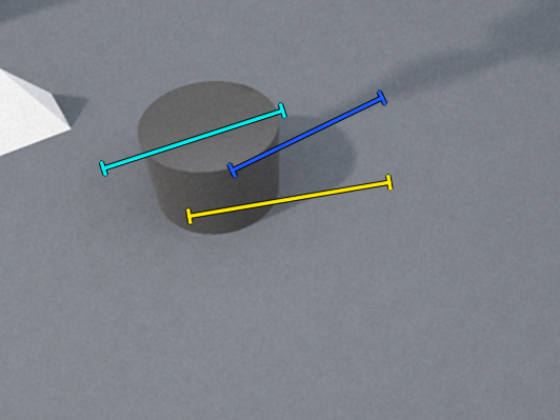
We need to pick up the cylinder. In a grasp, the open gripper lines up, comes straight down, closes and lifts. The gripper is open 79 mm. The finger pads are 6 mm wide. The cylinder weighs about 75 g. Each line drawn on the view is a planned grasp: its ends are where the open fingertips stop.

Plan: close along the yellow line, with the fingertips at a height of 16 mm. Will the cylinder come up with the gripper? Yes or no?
No
